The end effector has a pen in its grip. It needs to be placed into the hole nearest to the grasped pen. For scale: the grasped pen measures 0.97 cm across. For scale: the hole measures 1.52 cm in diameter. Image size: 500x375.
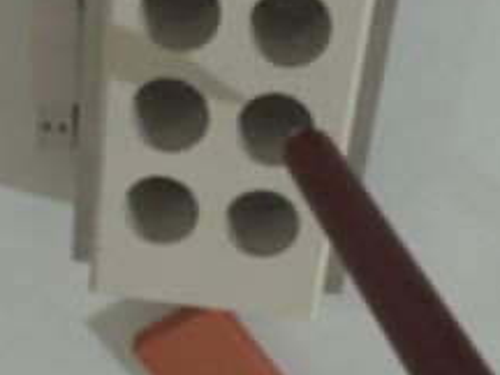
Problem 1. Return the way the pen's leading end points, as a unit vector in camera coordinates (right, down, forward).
[-0.26, -0.53, 0.81]

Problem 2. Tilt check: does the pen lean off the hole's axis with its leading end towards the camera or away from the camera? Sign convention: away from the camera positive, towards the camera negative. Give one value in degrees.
1.2

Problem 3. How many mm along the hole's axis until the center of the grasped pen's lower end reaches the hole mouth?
5.4 mm

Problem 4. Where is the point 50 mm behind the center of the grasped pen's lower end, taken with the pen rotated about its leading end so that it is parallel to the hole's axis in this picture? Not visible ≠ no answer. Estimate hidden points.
(288, 260)

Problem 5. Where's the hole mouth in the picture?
(275, 130)

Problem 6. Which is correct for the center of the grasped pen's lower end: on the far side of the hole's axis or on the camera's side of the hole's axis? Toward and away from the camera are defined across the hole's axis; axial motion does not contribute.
camera's side

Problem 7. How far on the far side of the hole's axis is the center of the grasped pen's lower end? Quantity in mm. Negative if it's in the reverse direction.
-3.0

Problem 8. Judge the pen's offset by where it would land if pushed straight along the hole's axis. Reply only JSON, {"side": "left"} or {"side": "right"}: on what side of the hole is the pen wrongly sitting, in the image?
{"side": "right"}

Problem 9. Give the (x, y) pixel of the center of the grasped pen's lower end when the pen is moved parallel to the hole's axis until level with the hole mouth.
(292, 116)

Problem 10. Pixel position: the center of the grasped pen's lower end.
(292, 128)

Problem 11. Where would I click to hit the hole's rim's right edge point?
(315, 132)

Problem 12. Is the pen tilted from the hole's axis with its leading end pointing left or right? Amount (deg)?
left, 14.8°

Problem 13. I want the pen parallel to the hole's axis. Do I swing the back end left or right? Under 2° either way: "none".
left

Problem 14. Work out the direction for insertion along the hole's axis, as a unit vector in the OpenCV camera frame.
[0.00, -0.56, 0.83]
